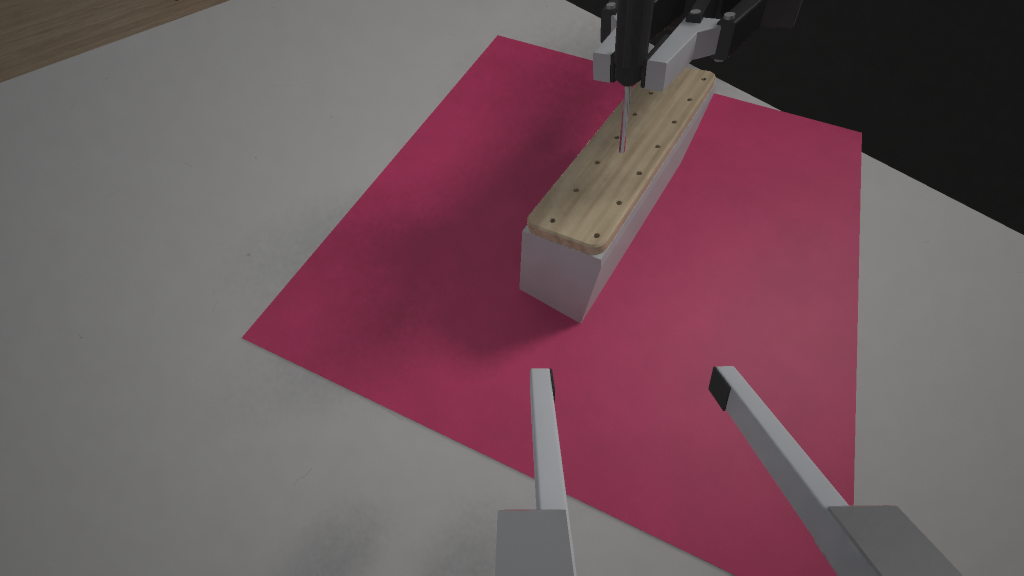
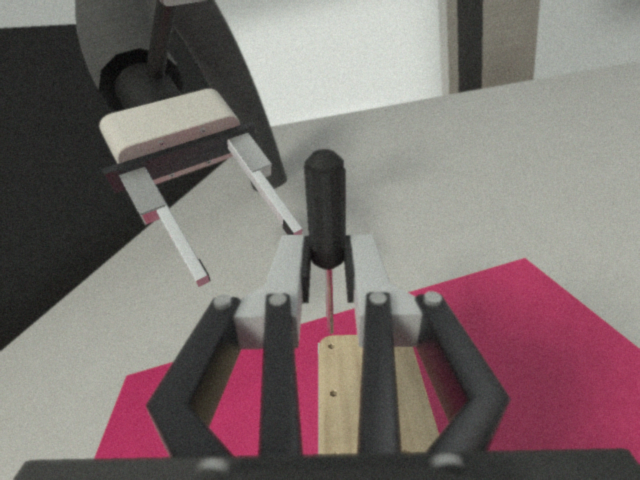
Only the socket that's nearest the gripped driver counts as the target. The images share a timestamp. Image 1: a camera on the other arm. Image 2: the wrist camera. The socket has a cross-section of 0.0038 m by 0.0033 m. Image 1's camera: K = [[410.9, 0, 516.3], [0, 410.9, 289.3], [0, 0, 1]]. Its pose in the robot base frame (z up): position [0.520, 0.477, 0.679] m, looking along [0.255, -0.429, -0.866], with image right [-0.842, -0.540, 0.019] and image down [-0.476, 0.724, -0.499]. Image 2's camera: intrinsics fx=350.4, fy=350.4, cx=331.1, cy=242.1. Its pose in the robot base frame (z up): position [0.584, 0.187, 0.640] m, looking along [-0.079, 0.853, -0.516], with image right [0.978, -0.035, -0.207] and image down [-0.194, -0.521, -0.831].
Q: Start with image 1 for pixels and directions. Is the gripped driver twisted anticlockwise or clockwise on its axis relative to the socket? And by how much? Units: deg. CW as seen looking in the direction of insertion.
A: Hard to tell from this view: somewhere between 8 degrees clockwise and 32 degrees anticlockwise. I'd look again from closer, or from another side.

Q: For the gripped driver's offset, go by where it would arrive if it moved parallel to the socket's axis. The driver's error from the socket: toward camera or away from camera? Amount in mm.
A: Toward camera, 3 mm.

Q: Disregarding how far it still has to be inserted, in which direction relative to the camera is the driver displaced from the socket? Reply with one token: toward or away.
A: toward

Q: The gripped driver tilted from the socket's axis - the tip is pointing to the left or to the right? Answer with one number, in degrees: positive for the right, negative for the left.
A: -2

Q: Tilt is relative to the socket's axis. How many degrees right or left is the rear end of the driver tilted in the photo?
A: 2° right.
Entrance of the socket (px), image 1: (618, 202)
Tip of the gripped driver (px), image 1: (621, 151)
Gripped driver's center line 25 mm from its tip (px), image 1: (626, 107)
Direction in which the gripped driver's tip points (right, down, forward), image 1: [0.12, 0.59, 0.79]
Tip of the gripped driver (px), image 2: (330, 331)
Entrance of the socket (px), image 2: (333, 393)
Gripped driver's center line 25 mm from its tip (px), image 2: (328, 288)
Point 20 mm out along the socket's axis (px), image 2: (333, 366)
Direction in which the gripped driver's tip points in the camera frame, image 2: [0.02, 0.84, 0.54]
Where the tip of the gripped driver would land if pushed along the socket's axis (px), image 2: (331, 387)
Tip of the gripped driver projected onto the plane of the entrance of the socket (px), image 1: (618, 206)
